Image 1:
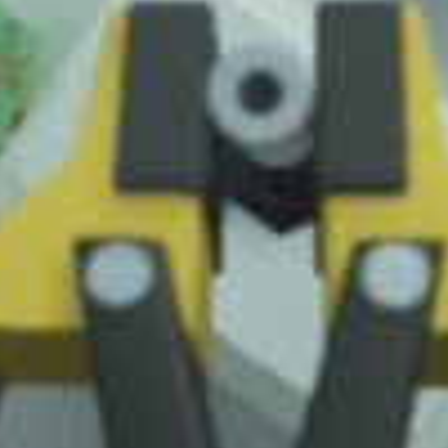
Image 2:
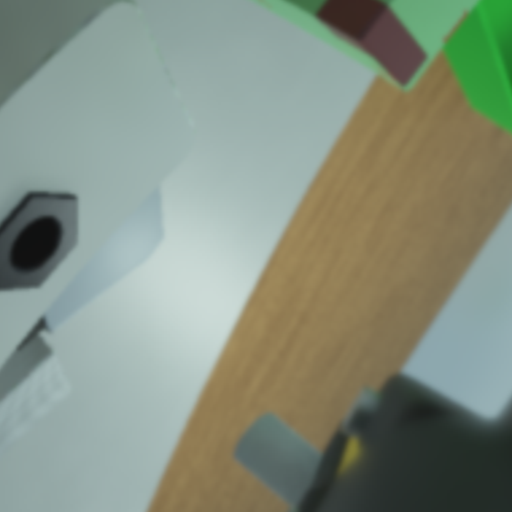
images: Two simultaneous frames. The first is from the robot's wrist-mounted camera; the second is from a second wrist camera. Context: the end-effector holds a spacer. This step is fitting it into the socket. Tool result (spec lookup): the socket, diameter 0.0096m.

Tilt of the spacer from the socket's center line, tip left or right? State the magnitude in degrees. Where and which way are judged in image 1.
Right, 1°
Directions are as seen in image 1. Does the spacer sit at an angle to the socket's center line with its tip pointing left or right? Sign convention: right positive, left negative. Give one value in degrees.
1
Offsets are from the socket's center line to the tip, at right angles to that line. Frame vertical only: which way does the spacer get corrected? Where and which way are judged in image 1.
Toward the bottom
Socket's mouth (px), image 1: (286, 167)
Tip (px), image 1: (277, 127)
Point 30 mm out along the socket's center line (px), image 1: (281, 152)
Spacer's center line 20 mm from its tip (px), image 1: (267, 108)
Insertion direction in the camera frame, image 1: [0.00, 0.12, 0.99]
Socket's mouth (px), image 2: (36, 244)
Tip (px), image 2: (253, 436)
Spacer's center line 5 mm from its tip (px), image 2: (281, 459)
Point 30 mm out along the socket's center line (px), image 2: (154, 355)
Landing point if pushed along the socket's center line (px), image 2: (41, 244)
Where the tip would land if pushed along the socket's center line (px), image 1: (287, 159)
